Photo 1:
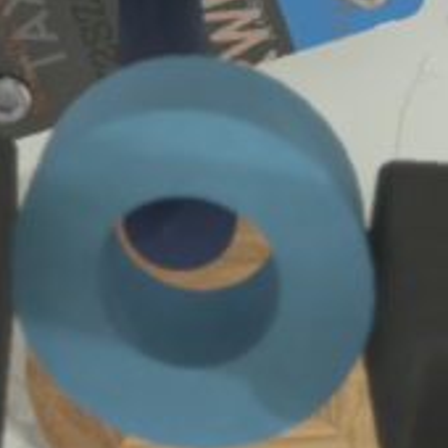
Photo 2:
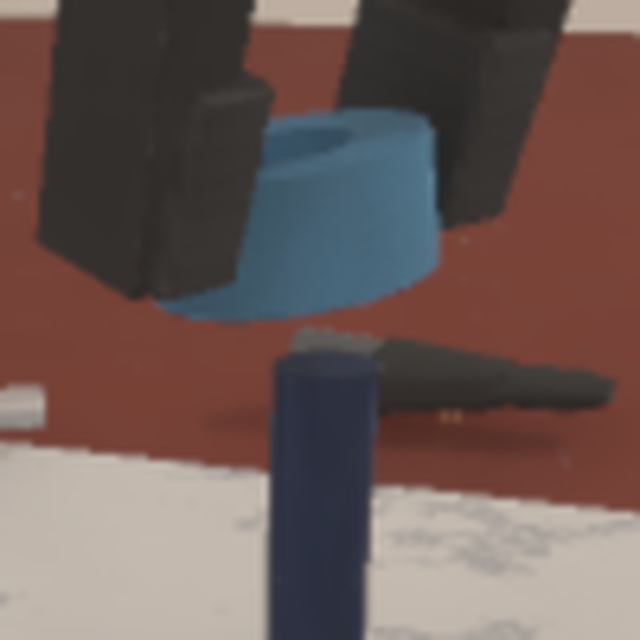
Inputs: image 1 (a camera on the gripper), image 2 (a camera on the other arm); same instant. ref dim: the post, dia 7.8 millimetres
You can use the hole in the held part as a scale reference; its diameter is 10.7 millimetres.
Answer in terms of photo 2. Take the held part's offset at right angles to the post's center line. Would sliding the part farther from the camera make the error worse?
Yes
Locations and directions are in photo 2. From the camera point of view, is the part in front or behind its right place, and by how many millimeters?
Behind, 3 mm
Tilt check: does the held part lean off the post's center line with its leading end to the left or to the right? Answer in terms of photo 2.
Right
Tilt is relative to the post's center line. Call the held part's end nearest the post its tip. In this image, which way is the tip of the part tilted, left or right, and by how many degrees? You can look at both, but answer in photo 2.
Right, 7 degrees
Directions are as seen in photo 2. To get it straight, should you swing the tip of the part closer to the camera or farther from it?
closer
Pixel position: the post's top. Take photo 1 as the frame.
(179, 220)
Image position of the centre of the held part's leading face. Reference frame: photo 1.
(195, 211)
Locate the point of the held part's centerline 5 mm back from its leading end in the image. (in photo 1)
(191, 246)
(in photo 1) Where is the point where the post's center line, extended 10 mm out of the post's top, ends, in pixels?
(187, 302)
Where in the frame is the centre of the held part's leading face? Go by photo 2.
(294, 278)
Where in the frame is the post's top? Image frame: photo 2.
(325, 363)
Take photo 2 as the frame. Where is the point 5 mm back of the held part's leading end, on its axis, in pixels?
(287, 212)
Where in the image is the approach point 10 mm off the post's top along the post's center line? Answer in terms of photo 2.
(330, 228)
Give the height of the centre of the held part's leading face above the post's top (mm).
6 mm
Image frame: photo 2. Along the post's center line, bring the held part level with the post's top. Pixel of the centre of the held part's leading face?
(292, 352)
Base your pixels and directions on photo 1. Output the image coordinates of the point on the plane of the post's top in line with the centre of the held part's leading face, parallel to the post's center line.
(190, 169)
